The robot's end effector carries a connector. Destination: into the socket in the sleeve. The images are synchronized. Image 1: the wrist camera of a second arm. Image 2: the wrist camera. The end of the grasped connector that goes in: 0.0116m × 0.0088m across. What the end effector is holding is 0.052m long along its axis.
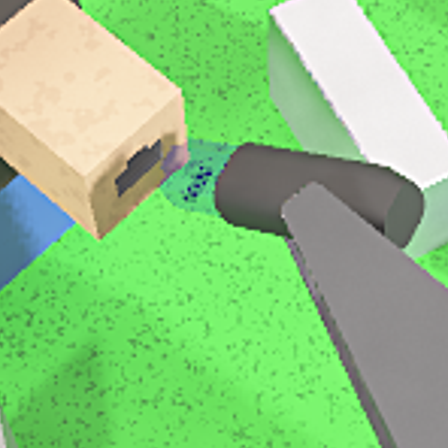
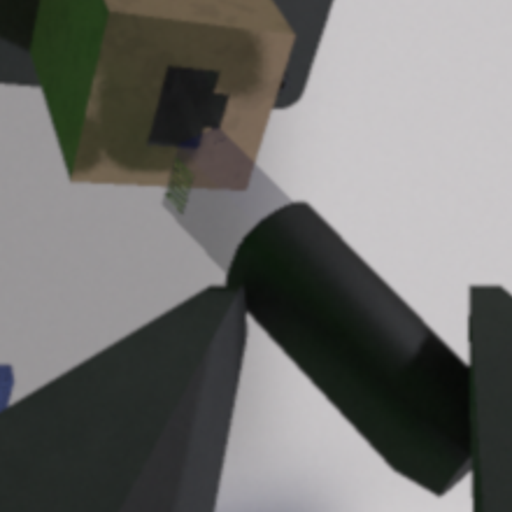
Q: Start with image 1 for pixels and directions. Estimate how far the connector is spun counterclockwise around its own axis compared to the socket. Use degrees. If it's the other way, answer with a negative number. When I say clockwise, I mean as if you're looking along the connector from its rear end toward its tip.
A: 9
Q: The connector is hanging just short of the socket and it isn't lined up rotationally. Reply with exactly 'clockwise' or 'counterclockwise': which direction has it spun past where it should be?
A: counterclockwise
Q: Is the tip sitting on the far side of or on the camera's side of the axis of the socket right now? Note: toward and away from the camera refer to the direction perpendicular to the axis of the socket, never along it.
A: Far side
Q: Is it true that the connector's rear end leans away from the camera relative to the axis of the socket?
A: No
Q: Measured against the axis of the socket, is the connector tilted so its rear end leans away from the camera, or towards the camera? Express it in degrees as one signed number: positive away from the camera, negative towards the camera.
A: -24
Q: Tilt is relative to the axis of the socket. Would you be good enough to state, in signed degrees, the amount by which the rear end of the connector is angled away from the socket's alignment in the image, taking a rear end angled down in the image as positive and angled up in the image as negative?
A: -20°
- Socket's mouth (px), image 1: (139, 168)
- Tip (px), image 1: (180, 172)
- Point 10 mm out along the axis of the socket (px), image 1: (177, 199)
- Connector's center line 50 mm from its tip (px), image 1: (394, 214)
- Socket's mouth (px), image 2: (183, 108)
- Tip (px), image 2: (189, 165)
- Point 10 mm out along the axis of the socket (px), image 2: (203, 149)
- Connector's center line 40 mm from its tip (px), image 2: (401, 387)
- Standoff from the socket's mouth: 7 mm
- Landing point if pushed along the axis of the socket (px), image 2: (176, 137)
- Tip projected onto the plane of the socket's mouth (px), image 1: (156, 152)
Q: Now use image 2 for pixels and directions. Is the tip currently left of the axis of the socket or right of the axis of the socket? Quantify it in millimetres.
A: Left, 2 mm
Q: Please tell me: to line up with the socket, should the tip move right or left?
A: Right
